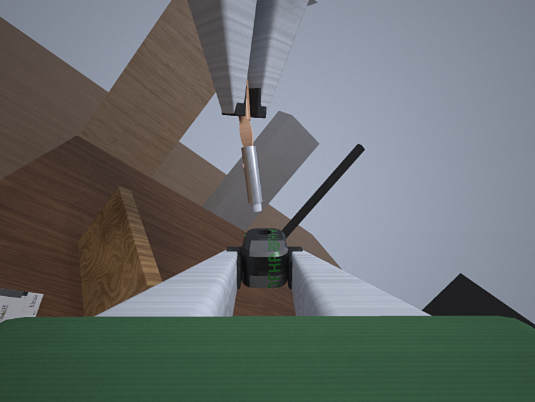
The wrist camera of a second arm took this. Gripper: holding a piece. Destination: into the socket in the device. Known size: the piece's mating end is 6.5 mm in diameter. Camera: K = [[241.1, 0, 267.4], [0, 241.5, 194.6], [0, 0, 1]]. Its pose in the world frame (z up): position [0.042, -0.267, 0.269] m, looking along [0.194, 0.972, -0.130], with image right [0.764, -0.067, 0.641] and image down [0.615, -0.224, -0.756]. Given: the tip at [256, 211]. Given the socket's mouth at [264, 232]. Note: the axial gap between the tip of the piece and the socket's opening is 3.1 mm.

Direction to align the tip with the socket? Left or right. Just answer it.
right

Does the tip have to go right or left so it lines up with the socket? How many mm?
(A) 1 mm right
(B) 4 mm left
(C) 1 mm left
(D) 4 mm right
D

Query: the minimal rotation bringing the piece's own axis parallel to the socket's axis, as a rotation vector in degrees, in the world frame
[6, 7, 5]

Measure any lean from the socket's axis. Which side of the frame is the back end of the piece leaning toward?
Left

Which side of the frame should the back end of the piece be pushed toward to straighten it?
Right

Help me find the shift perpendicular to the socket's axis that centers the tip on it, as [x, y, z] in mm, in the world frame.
[2.6, -26.8, 2.1]

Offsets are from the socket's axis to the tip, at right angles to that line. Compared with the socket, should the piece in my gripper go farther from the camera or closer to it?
It should go closer to the camera.

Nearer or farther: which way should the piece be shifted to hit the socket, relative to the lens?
Nearer

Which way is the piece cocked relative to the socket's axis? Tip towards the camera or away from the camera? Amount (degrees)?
towards, 8°

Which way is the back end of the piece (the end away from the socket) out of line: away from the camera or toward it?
Away from the camera
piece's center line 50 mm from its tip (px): [245, 128]
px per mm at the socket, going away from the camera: 0.7
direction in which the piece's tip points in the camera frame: [0.12, 0.99, 0.09]
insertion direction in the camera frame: [-0.01, 0.97, 0.22]
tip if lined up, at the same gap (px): [264, 226]
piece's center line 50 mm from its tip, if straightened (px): [256, 125]
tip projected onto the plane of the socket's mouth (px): [256, 215]
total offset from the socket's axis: 27 mm
